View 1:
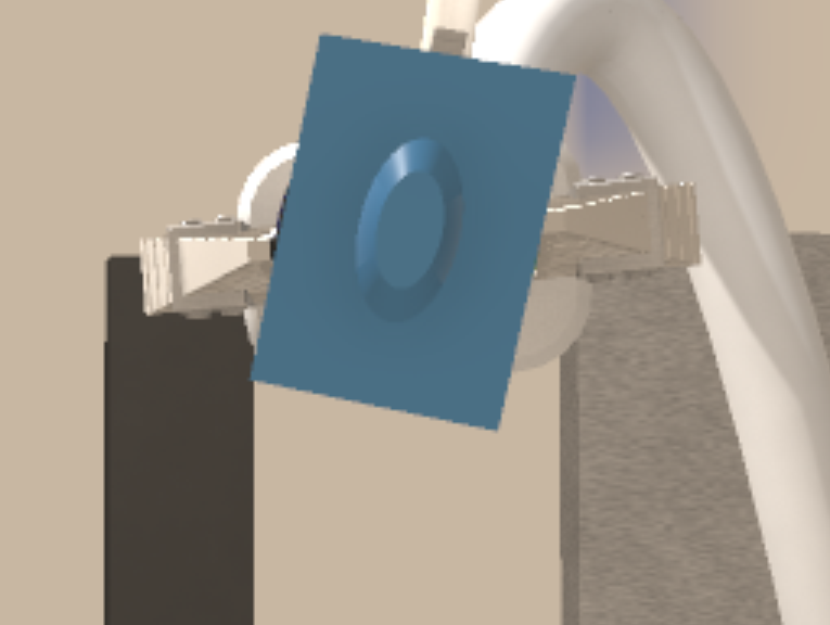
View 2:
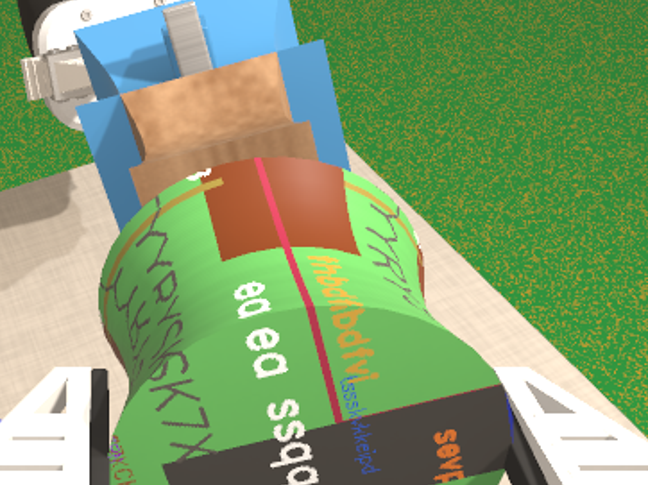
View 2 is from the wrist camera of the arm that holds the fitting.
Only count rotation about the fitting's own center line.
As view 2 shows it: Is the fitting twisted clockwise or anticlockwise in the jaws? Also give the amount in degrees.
Anticlockwise, 16°

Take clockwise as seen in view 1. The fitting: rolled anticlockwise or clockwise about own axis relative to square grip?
Clockwise
